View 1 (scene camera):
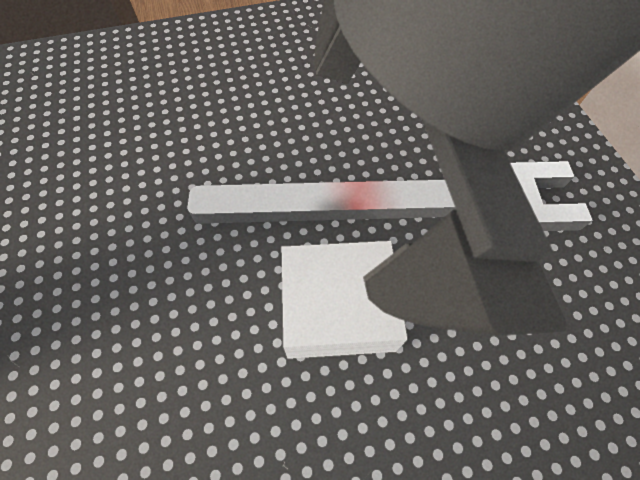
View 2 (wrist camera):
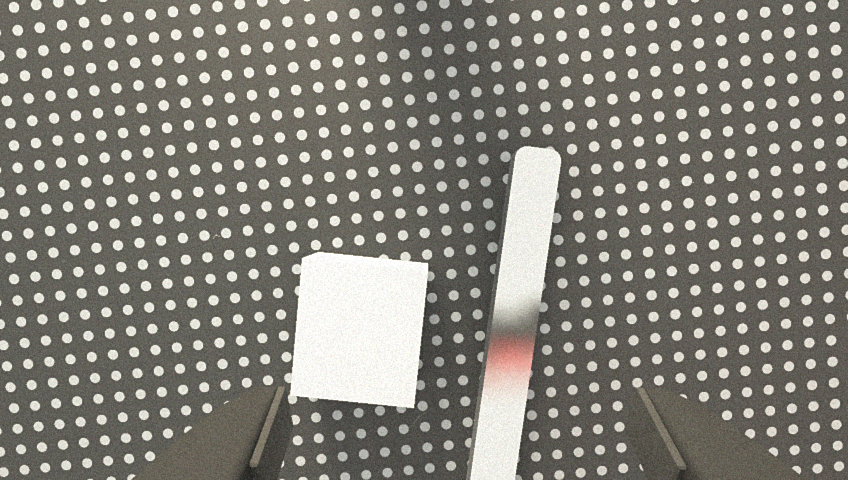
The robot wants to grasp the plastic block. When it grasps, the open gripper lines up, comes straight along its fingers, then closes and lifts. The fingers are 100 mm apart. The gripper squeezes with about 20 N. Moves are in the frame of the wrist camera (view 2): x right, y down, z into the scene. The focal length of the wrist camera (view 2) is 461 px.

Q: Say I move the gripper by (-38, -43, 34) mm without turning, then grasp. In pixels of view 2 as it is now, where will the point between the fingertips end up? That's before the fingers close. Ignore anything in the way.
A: (350, 255)

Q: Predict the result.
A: The fingers miss it, and close on air.

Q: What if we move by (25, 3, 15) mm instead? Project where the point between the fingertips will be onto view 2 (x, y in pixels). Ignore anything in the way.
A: (531, 398)
